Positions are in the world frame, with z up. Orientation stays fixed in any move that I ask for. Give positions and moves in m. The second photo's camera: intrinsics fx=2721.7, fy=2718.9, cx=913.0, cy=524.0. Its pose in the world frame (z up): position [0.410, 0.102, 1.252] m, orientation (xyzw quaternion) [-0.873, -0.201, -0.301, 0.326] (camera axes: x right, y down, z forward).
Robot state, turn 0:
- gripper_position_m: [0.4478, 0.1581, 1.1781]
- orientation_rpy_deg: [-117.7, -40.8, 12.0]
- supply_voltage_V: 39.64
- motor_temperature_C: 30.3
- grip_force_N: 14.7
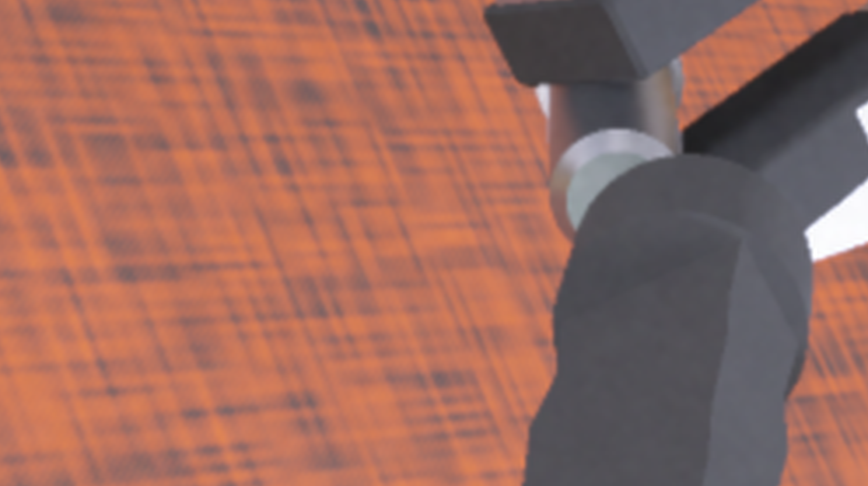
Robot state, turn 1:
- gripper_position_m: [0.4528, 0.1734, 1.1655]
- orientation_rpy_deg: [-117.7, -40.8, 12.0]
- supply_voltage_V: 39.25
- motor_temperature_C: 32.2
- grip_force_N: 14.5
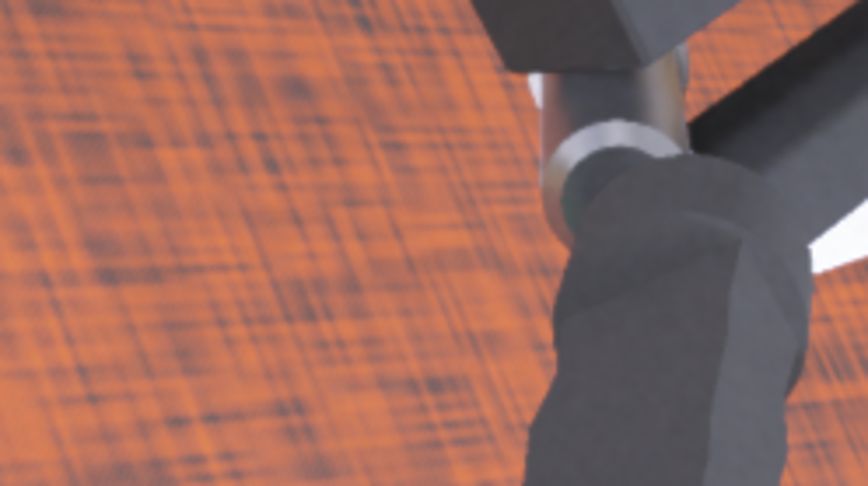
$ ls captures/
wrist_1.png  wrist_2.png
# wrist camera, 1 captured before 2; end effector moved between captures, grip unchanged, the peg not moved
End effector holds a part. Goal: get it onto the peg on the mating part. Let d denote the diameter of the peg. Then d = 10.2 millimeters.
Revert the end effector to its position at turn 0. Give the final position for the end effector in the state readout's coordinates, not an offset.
[0.4478, 0.1581, 1.1781]

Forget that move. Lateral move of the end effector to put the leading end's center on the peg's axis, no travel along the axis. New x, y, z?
[0.4472, 0.1733, 1.1650]
